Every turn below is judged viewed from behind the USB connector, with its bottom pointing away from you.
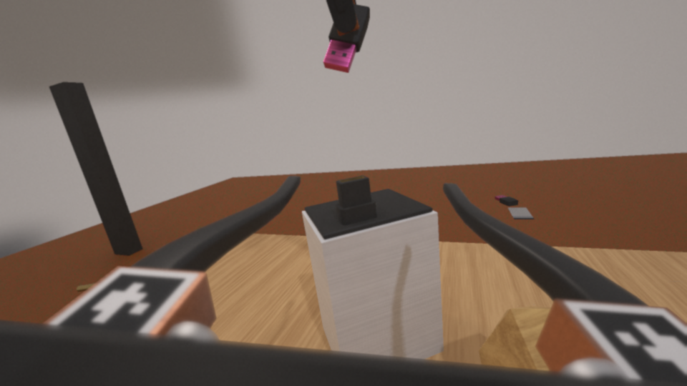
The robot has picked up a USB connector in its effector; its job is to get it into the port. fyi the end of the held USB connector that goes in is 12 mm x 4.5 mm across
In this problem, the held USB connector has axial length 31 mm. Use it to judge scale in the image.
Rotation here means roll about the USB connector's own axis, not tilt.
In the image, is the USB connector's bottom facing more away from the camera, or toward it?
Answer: toward
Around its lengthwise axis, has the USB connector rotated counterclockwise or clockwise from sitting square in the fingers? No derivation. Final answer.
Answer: clockwise
